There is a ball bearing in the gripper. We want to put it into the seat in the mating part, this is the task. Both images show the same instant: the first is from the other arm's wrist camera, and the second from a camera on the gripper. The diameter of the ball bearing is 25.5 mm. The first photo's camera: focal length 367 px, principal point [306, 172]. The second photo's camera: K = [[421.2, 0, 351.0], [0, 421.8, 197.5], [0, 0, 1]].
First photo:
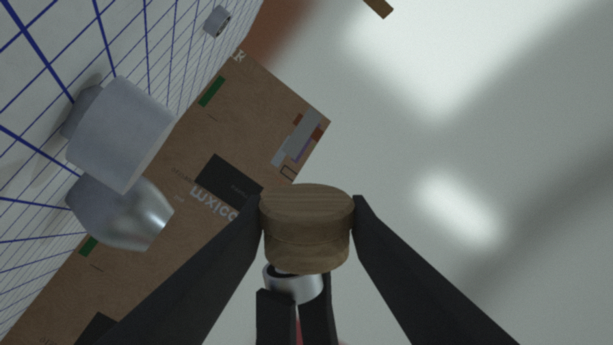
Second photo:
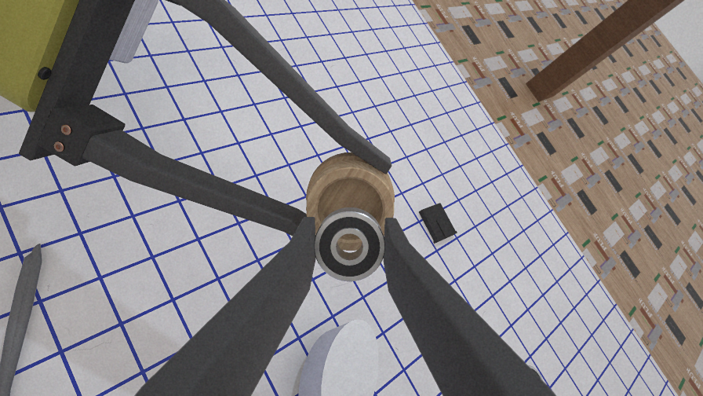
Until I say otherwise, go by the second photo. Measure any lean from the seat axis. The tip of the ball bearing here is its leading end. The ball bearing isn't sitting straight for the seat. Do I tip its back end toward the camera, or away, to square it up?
Away
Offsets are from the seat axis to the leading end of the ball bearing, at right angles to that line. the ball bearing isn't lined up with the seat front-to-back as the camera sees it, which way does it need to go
forward, toward the camera
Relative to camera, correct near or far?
Near
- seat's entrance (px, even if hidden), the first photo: [306, 250]
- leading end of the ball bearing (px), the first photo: [290, 265]
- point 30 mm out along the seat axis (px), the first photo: [306, 309]
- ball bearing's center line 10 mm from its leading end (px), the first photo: [294, 286]
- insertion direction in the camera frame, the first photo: [0.00, -0.95, -0.32]
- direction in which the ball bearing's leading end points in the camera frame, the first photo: [-0.17, -0.96, -0.21]
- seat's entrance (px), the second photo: [350, 210]
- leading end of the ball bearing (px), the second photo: [349, 240]
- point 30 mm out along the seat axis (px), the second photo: [349, 240]
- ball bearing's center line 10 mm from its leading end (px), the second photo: [349, 245]
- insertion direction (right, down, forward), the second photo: [0.00, -0.30, 0.95]
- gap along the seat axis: 10 mm
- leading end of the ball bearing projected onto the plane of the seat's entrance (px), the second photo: [350, 230]
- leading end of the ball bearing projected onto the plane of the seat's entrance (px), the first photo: [290, 245]
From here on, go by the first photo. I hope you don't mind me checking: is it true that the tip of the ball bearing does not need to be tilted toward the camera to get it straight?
No
